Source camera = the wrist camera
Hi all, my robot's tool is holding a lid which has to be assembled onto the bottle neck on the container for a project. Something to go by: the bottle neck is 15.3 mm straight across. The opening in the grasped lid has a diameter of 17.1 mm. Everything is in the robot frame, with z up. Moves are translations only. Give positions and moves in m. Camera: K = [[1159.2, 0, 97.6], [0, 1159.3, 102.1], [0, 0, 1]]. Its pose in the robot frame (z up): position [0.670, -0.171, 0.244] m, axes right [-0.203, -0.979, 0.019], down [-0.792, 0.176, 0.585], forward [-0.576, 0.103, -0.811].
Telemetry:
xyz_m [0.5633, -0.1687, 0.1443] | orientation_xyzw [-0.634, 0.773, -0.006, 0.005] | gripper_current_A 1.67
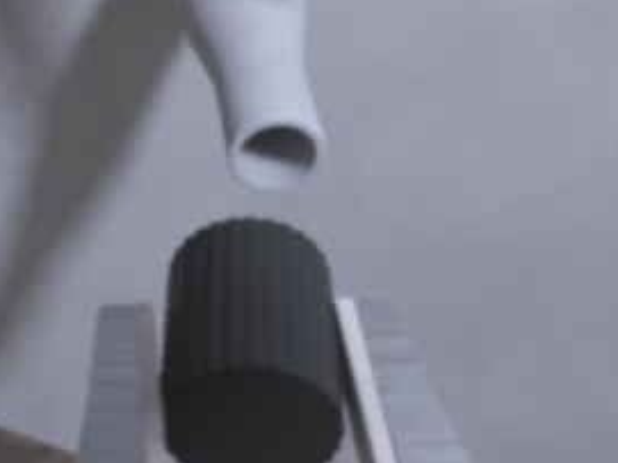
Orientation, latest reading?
[-0.634, 0.773, -0.006, 0.005]
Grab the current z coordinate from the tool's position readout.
0.1443
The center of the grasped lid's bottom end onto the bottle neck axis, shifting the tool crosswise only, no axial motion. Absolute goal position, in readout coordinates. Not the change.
[0.5543, -0.1763, 0.1443]
